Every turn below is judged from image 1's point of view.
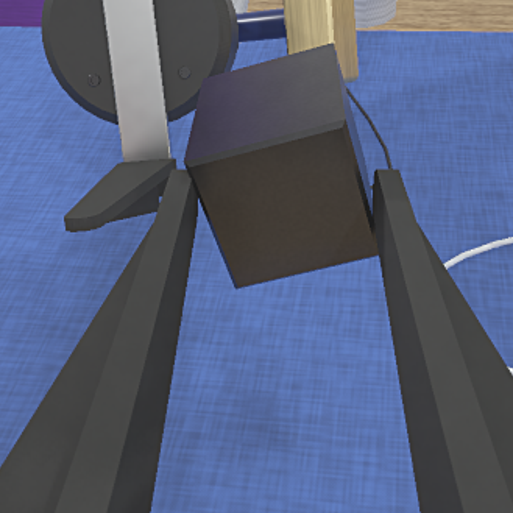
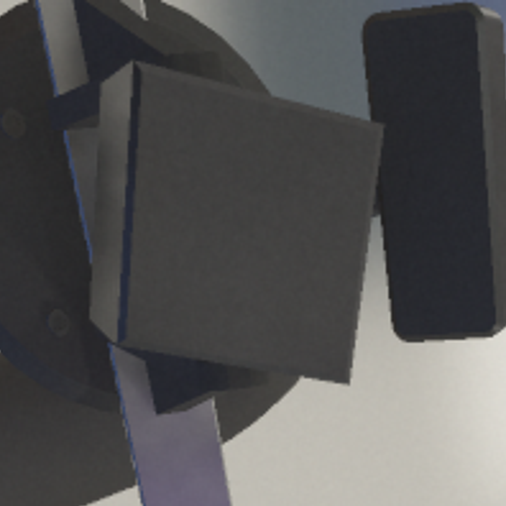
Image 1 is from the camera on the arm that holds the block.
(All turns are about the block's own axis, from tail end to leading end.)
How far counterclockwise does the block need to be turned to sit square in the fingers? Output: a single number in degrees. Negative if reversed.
-16
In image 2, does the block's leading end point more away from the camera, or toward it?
Toward
